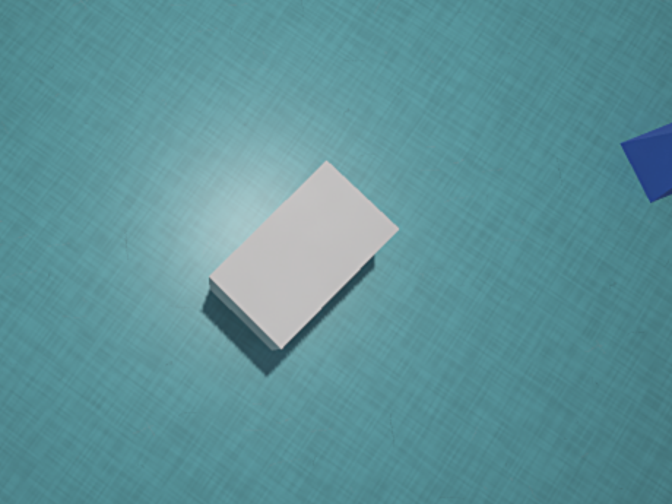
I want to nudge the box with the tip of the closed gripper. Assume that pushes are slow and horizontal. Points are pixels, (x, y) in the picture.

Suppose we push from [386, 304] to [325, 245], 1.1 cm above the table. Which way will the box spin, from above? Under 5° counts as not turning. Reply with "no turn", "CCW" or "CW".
CCW
